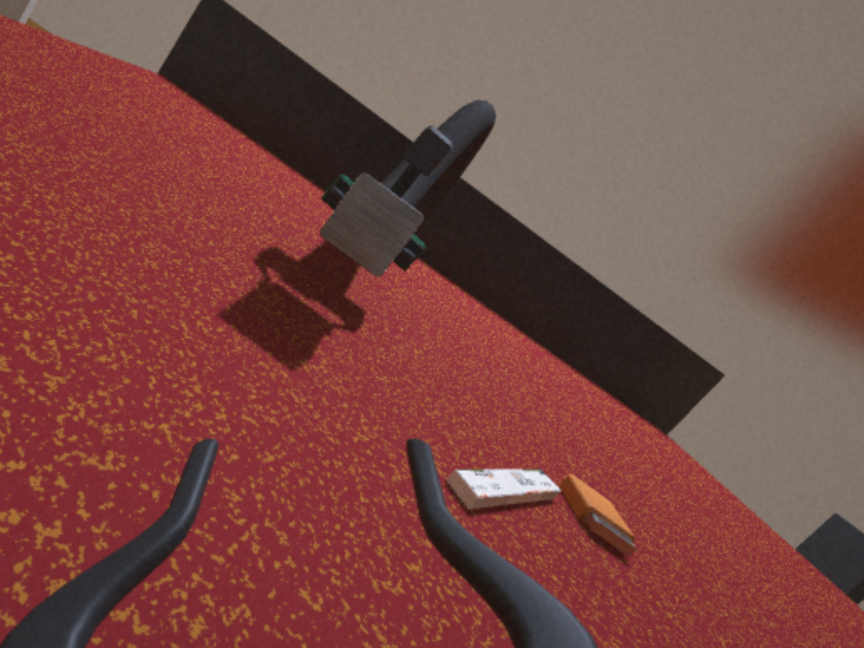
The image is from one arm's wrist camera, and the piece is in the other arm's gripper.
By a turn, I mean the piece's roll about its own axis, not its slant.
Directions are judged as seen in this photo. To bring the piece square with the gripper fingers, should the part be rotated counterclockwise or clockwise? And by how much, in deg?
clockwise, 5°

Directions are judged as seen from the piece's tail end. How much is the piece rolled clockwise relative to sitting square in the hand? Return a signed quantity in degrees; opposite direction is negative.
5

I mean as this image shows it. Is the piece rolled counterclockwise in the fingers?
yes
